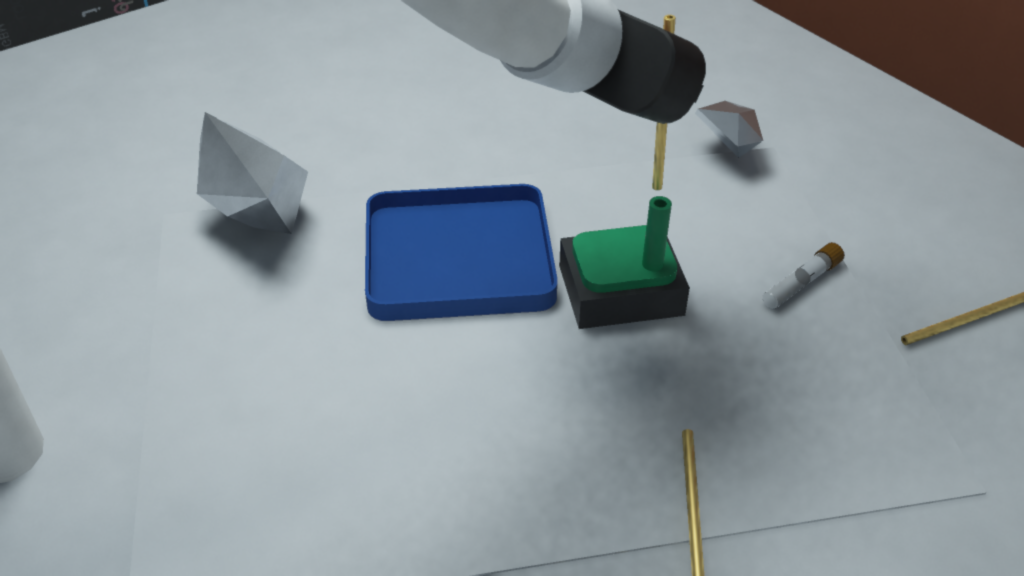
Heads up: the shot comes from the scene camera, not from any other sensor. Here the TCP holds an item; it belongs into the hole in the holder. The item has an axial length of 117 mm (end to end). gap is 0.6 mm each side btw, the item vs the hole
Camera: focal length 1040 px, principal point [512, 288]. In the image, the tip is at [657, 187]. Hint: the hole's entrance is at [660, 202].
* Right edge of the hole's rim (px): [666, 203]
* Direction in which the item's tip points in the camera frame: [0.03, 0.75, 0.67]
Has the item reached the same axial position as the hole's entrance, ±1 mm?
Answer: Yes
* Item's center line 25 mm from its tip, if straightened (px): [661, 155]
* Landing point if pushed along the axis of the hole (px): [657, 187]
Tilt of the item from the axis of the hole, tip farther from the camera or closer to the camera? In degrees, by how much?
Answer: 1° closer
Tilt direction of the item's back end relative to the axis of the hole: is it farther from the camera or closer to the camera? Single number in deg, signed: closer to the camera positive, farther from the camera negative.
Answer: -1
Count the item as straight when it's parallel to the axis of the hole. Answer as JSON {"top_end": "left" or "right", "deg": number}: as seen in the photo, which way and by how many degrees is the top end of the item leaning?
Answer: {"top_end": "left", "deg": 2}
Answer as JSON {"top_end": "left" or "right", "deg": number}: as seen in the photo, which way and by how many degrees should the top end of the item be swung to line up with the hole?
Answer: {"top_end": "right", "deg": 2}
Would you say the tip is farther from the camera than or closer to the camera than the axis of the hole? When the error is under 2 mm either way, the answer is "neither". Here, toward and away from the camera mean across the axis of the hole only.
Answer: Farther
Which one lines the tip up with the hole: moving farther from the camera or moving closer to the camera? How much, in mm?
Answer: 14.8 mm closer
